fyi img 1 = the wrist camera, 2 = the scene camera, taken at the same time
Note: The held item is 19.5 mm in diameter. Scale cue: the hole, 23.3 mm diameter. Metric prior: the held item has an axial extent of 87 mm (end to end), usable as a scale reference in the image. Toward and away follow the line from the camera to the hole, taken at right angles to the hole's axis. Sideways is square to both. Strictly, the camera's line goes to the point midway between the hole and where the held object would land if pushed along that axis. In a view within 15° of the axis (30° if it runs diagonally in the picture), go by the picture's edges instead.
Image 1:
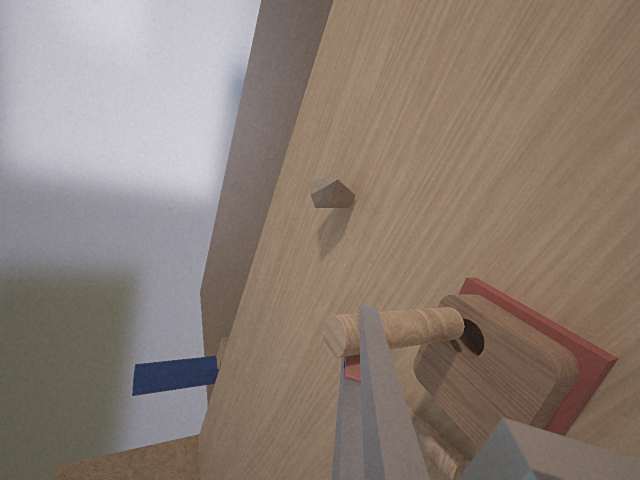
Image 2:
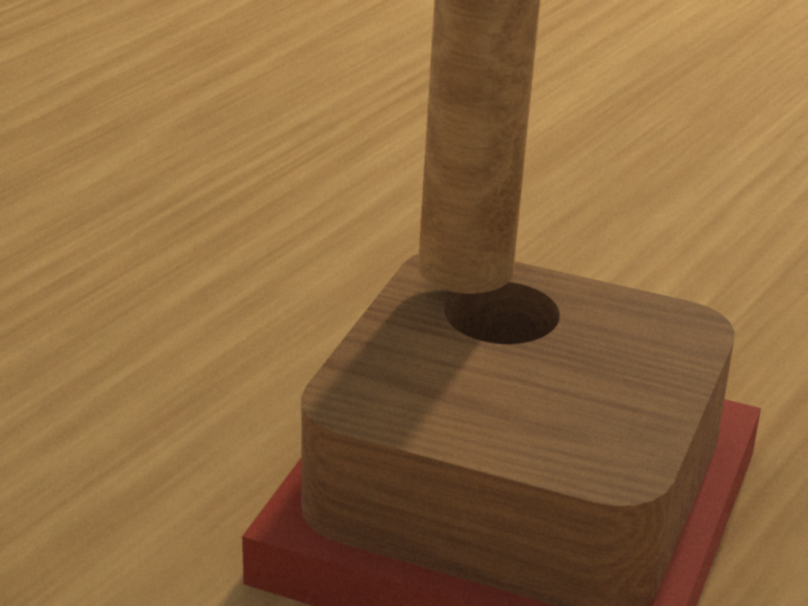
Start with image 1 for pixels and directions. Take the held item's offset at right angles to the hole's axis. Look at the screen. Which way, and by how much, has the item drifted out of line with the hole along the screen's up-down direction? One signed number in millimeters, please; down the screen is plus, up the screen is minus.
-9.6 mm

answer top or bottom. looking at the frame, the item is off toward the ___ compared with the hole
top

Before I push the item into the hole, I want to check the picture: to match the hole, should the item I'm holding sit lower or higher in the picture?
lower

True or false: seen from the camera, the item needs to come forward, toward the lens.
True
